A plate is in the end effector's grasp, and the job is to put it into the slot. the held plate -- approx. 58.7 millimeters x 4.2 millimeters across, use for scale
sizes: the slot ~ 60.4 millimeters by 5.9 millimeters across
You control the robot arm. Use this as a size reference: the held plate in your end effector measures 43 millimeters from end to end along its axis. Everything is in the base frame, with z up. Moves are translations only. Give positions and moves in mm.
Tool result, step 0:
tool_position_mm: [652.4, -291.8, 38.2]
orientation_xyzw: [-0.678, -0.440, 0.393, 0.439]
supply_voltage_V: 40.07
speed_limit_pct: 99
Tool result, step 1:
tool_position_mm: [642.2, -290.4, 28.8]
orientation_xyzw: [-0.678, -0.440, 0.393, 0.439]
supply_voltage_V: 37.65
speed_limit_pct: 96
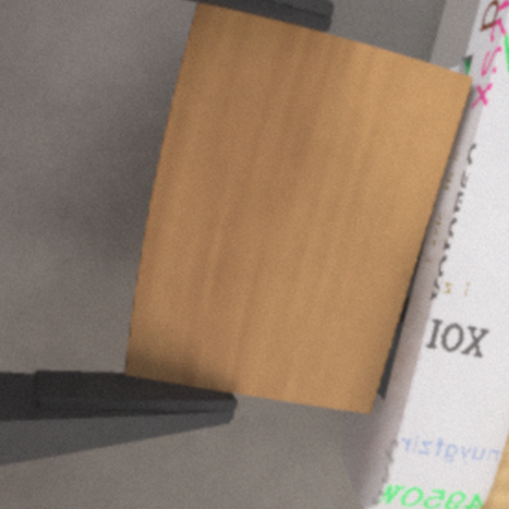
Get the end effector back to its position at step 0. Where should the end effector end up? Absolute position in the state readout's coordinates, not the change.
[652.4, -291.8, 38.2]
